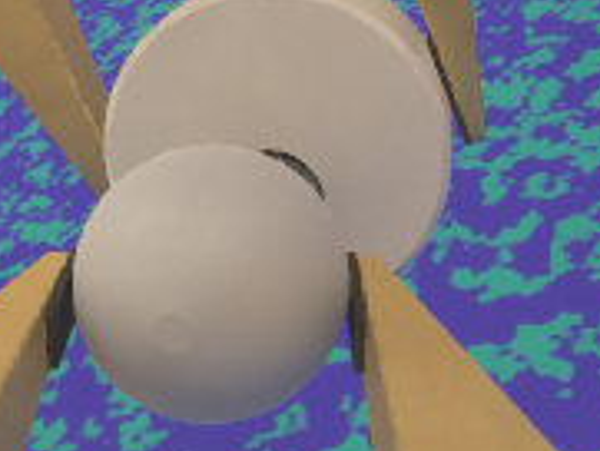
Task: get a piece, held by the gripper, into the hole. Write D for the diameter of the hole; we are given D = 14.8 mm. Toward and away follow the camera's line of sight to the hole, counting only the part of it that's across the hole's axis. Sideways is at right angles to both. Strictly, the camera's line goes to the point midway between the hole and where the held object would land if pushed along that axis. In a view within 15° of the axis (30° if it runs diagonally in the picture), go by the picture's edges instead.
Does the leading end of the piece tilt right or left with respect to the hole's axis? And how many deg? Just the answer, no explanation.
4.5 degrees right

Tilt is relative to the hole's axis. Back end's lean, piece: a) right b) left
b

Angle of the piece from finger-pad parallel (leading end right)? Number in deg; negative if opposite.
+11.6

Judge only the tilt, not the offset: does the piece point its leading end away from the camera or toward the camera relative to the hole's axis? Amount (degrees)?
3.9 degrees away

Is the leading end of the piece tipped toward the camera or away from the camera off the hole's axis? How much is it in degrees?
3.9 degrees away
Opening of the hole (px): (270, 201)
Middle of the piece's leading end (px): (270, 203)
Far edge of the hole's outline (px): (251, 246)
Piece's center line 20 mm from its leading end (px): (236, 249)
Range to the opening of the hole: 15.5 cm
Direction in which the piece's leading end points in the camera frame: [0.18, -0.21, 0.96]
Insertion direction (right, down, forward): [0.14, -0.30, 0.94]
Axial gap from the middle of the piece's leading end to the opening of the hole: 0.8 mm
